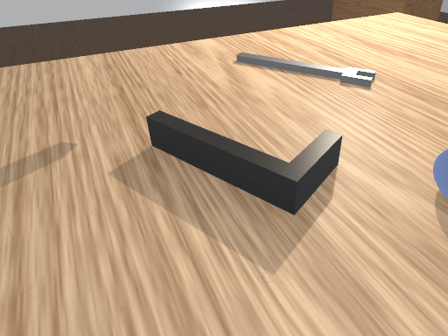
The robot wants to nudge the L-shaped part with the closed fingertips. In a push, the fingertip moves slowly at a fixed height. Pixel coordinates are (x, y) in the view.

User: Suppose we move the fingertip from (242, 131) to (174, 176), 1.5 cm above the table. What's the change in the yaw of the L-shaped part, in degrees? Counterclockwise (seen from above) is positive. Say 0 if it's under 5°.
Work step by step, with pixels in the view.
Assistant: In the view, it goes mostly left.
The center of mass is at (244, 158).
The push's line passes above the center of mass.
Pushing left, above the center of mass, turns it counterclockwise.
Answer: 34
